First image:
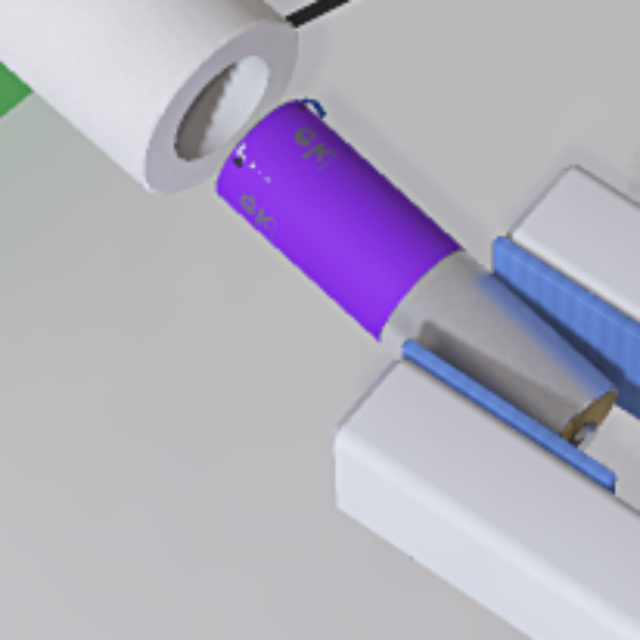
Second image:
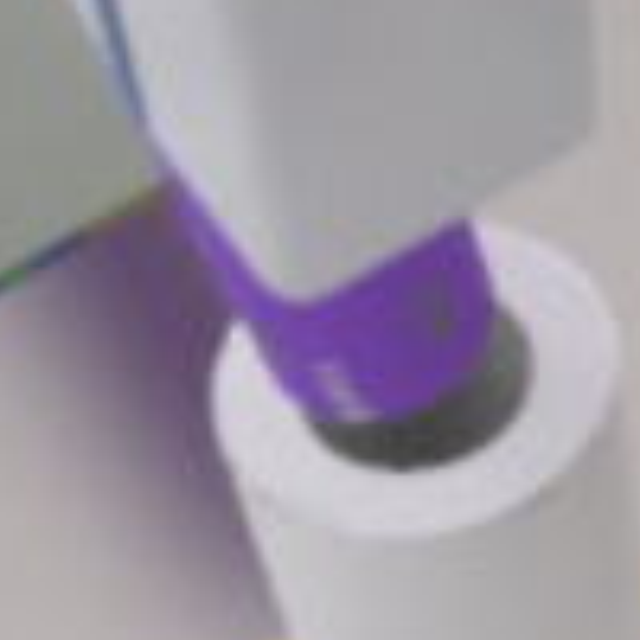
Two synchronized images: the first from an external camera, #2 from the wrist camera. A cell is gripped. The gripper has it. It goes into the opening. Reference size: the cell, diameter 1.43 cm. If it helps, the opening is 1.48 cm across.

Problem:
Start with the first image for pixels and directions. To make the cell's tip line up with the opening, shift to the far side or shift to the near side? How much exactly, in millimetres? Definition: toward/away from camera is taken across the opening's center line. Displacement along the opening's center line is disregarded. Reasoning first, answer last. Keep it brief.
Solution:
The first image: tip at (257, 145), opening at (221, 108)
The second image: tip at (378, 320), opening at (414, 374)
Let g be the gap along the axis, d the offset away from the first image's camera, and s the offset downward in the first image
s ≈ 0.5 mm
In the first image it looks 5.8 mm out along the axis: 0.91 g + 0.41 d = 5.8
In the second image it looks 3.4 mm out along the axis: 0.66 g - 0.52 d + 0.54 s = 3.4
Solving: g = 5.8 mm, d = 1.3 mm
Final answer: 1.3 mm to the near side
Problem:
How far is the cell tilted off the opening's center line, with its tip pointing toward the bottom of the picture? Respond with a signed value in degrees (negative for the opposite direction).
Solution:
-1
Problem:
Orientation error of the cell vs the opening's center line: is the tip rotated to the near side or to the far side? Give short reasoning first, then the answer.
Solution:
If it were straight, the cell would be seen about 66° from end-on
It's seen about 73° from end-on
Its back end leans 73 - 66 = 7° to the far side, so its tip points to the near side
Final answer: near side
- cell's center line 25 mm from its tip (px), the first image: (415, 289)
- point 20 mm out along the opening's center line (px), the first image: (344, 215)
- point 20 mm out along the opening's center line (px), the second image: (352, 127)
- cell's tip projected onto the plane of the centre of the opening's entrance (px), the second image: (395, 386)
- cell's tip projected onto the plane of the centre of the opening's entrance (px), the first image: (222, 115)
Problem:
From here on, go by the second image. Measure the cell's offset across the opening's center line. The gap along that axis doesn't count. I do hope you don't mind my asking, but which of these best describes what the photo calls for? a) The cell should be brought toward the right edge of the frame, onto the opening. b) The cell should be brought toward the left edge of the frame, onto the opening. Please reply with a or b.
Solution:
a
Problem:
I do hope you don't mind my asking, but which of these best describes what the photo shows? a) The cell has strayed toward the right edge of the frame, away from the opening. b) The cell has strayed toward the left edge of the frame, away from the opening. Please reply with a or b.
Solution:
b
